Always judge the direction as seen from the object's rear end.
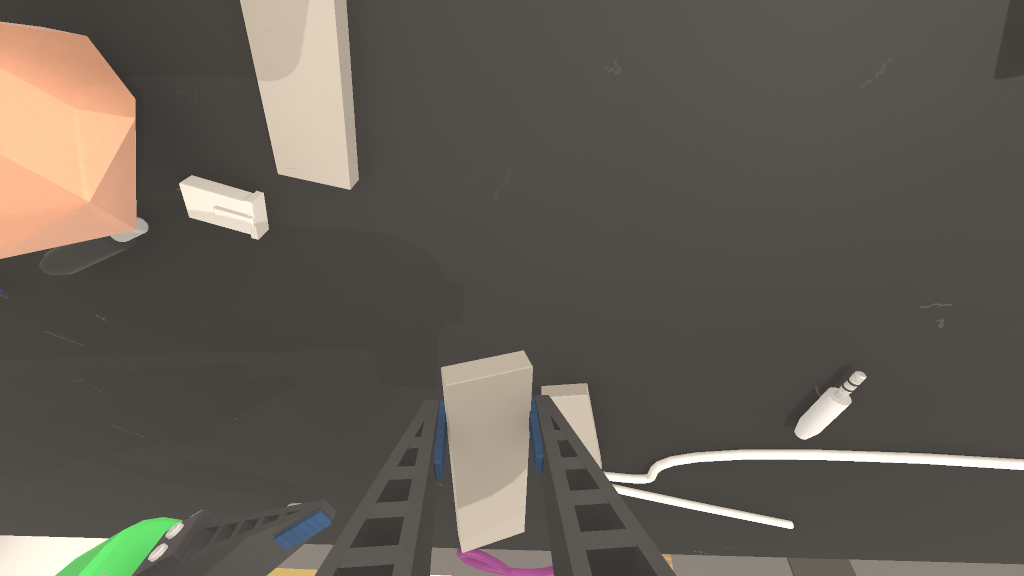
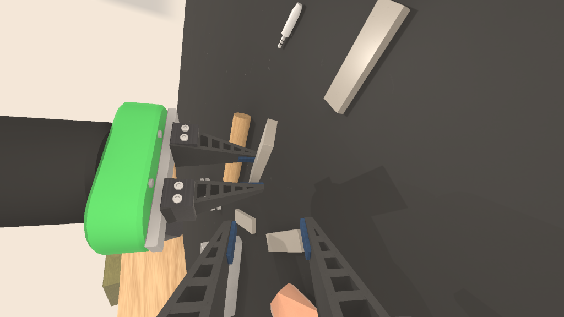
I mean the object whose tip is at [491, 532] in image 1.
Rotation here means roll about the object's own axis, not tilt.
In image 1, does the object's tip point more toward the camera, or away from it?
away

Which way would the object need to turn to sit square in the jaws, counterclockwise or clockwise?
clockwise
